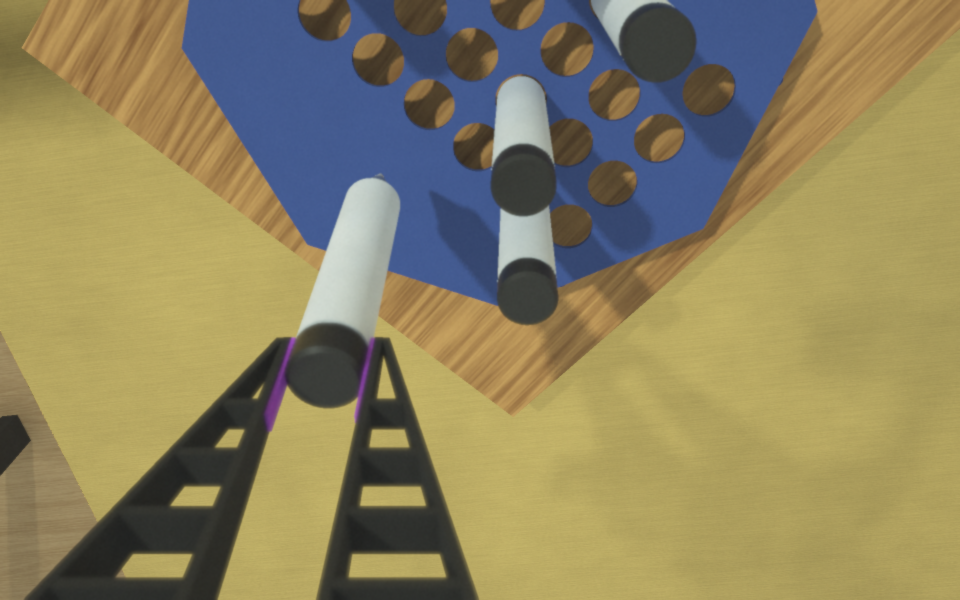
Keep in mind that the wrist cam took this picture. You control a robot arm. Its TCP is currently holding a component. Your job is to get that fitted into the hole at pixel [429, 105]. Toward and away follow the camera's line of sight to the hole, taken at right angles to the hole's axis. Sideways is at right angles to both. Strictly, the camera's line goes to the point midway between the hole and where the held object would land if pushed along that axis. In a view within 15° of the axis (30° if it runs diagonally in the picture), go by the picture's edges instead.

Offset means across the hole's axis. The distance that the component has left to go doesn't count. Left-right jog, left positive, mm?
-5.6 mm
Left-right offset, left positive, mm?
5.6 mm
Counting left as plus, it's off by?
5.6 mm
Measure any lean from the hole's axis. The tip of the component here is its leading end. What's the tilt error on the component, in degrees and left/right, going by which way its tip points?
4° left
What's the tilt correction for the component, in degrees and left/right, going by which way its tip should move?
4° right
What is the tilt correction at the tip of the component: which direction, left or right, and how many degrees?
Right, 4°
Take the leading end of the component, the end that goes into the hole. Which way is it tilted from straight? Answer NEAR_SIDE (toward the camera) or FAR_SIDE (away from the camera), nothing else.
NEAR_SIDE
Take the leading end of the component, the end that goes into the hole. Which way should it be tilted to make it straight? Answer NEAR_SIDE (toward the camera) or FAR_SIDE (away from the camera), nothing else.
FAR_SIDE
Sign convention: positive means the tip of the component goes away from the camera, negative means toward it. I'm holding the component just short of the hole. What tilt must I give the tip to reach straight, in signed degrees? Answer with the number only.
3
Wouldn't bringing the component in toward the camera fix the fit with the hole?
Yes
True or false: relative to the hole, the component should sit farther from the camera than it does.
False
